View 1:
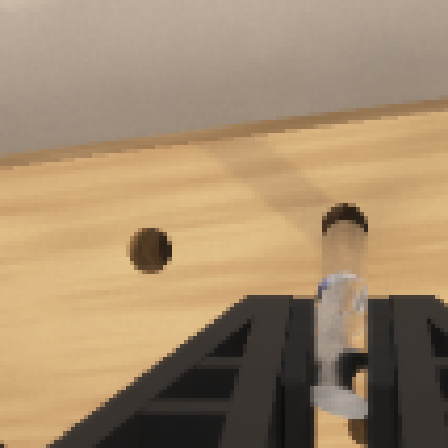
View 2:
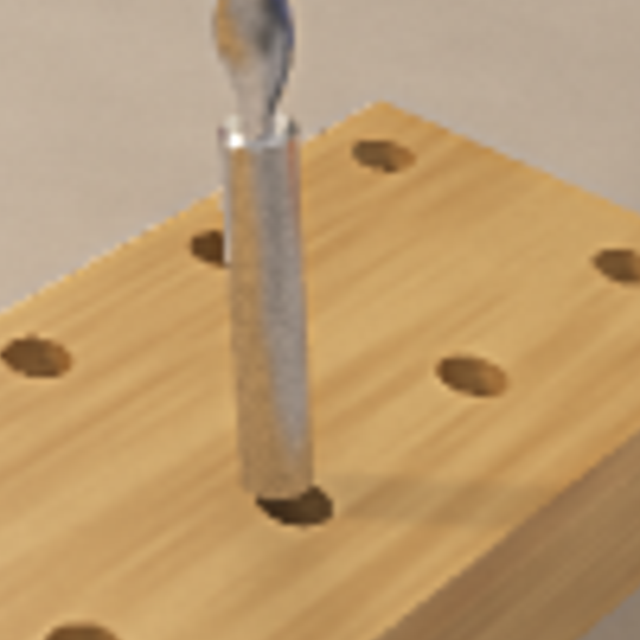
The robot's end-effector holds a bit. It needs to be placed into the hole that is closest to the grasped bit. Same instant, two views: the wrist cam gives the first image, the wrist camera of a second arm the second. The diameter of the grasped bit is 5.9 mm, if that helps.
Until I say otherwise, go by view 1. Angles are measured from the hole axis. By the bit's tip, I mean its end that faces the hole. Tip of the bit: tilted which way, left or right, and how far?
6° to the left

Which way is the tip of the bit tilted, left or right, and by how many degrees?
Left, 6 degrees

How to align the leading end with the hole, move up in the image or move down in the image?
Up

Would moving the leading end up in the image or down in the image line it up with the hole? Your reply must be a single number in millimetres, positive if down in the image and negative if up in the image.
-1.9

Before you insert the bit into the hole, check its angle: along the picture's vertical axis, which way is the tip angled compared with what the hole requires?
Up

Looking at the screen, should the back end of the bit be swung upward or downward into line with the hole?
upward
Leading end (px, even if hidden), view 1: (345, 241)
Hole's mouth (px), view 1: (344, 227)
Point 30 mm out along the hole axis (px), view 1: (314, 231)
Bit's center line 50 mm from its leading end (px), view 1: (341, 338)
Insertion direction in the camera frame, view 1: [0.08, 0.03, 1.00]
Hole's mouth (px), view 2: (294, 502)
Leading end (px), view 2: (277, 484)
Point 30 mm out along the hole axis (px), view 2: (361, 180)
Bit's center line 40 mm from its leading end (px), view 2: (252, 30)
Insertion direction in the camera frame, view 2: [-0.05, 0.84, 0.54]
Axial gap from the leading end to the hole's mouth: 0.6 mm
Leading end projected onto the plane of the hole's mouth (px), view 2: (276, 491)
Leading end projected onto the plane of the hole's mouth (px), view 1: (345, 241)
